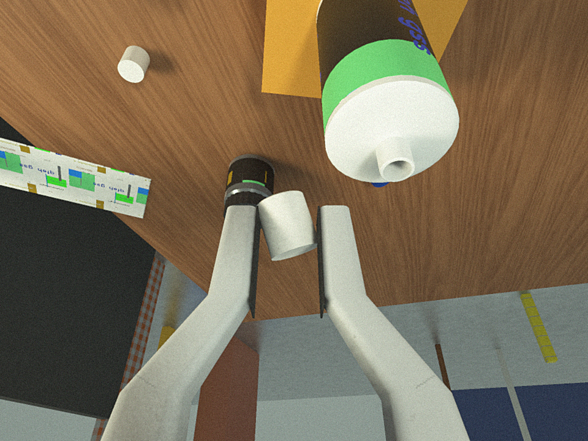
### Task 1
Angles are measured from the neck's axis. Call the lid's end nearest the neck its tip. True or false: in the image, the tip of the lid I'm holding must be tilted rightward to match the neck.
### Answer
True
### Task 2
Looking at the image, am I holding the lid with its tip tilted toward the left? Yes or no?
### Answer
Yes
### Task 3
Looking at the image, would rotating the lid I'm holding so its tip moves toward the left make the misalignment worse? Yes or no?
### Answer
Yes
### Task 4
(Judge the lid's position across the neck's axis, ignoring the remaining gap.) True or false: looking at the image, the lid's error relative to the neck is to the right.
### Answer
False
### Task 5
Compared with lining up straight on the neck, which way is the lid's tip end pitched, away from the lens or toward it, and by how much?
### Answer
Toward the lens, 25°
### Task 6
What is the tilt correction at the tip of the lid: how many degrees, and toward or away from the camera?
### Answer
25° away from the camera
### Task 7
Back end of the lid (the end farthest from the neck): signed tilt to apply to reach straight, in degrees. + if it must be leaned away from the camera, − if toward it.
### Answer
-25°
